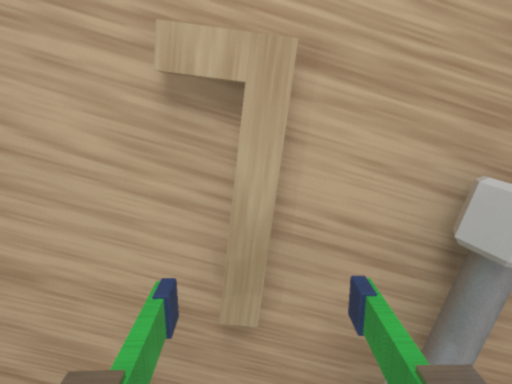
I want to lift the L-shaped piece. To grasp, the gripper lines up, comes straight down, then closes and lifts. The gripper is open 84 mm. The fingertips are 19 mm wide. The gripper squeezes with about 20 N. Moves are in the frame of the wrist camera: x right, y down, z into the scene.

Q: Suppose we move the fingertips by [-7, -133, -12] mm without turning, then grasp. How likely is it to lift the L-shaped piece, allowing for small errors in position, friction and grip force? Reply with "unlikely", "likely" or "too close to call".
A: unlikely

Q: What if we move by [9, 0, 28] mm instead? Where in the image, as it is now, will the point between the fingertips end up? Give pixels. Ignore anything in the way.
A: [279, 281]

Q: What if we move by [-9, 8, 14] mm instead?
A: [246, 304]

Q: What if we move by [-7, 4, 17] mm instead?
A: [249, 294]

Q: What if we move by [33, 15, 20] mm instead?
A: [323, 312]

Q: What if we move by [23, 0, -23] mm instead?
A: [318, 312]

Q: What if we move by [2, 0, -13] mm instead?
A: [269, 305]
